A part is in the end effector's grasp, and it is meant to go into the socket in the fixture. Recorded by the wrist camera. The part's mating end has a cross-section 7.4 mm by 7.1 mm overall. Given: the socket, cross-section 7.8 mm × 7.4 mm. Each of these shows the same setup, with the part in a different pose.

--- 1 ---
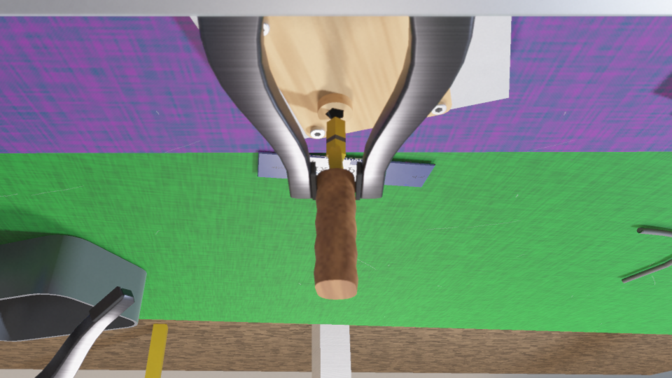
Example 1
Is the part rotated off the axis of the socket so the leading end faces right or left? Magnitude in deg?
right, 1 deg
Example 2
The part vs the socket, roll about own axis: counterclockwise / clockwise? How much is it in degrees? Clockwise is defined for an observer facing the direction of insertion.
clockwise, 11 deg
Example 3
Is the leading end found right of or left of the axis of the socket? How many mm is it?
right, 0.3 mm
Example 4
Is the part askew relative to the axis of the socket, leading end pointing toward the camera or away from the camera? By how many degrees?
away, 3 deg
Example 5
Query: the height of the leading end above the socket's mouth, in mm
3.1 mm

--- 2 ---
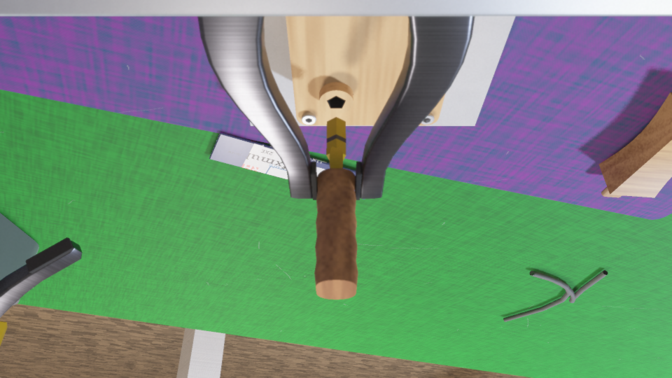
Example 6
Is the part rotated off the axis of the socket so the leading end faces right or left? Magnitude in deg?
0 deg
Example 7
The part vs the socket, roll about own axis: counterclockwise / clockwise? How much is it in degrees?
0 deg
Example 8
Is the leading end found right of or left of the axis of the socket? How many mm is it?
0.0 mm
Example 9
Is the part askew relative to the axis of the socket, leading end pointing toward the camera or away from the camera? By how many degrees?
0 deg
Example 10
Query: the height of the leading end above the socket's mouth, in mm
10.8 mm

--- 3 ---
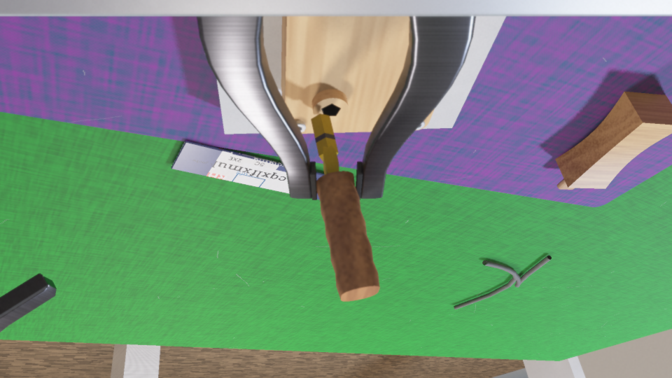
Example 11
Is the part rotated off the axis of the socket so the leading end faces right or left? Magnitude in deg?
left, 4 deg
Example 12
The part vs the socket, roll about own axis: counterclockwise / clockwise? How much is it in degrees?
counterclockwise, 6 deg
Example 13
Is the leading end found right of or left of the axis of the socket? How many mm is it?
left, 4.5 mm
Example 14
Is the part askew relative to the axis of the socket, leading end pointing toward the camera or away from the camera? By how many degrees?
toward, 7 deg
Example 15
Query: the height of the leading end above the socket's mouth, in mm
3.0 mm

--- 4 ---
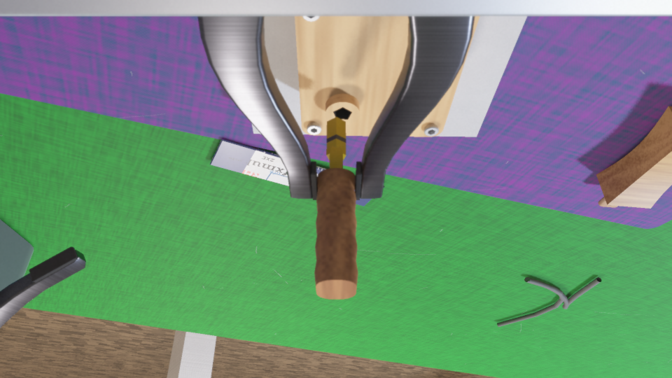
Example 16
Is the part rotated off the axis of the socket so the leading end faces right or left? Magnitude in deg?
0 deg
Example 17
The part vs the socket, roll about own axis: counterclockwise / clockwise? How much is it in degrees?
counterclockwise, 1 deg
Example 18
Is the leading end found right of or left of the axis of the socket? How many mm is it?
left, 2.5 mm
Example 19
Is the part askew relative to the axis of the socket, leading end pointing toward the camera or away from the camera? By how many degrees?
0 deg
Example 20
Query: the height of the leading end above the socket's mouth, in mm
7.5 mm

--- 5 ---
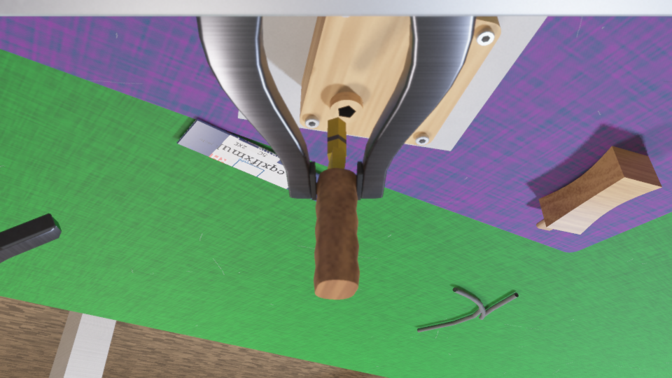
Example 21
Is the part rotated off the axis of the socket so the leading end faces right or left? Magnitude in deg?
0 deg
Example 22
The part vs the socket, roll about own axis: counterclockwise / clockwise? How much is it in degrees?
counterclockwise, 2 deg
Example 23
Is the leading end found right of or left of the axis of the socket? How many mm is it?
left, 4.1 mm
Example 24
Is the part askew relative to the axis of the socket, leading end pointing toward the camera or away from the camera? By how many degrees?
0 deg
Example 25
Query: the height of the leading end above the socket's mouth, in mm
10.0 mm

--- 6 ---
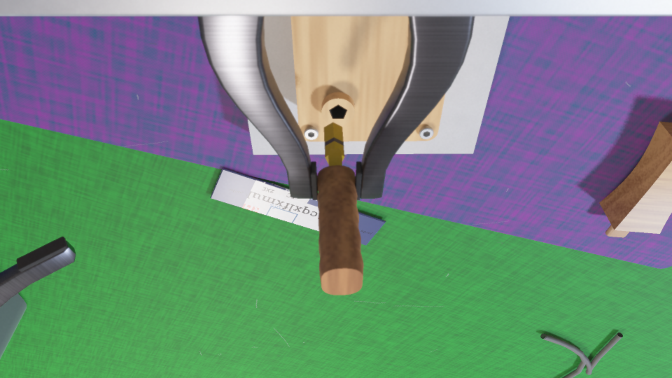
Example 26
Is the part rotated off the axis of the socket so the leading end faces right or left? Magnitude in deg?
left, 2 deg
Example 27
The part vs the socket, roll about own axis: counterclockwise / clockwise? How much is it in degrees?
0 deg
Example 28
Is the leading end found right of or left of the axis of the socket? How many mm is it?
left, 2.2 mm
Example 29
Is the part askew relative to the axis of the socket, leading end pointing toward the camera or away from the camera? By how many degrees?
toward, 5 deg
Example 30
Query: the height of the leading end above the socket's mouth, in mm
11.9 mm

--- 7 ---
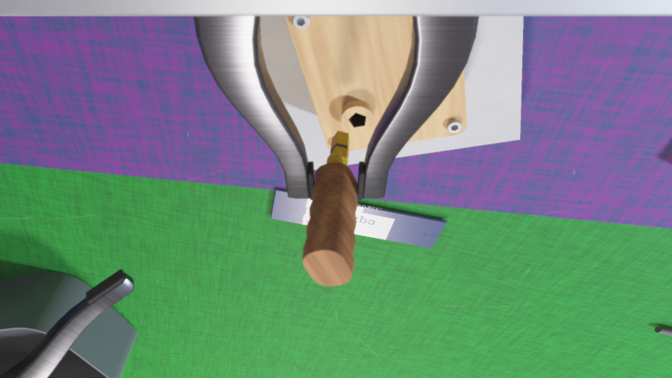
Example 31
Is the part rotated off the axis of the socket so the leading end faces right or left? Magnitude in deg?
right, 1 deg
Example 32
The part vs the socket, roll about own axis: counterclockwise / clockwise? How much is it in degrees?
counterclockwise, 9 deg
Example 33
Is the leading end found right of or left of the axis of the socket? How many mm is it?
left, 6.3 mm
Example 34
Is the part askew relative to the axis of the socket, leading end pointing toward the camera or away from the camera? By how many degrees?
away, 3 deg
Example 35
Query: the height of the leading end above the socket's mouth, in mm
10.0 mm

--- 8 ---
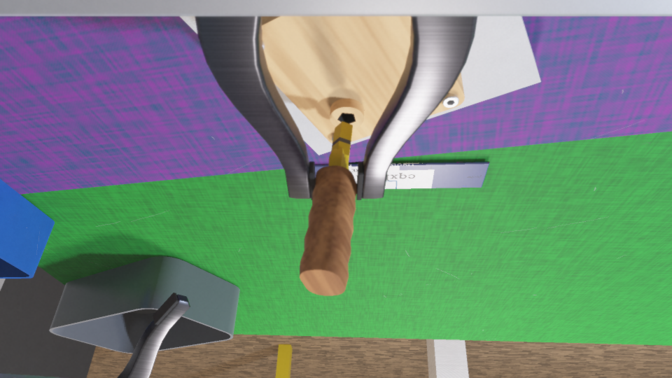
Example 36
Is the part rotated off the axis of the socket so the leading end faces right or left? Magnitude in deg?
right, 4 deg
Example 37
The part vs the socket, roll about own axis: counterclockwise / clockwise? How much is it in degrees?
clockwise, 14 deg
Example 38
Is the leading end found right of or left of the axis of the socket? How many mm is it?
left, 0.8 mm
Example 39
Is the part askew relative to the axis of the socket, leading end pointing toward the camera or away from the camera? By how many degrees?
away, 6 deg
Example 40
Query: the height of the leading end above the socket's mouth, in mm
6.3 mm
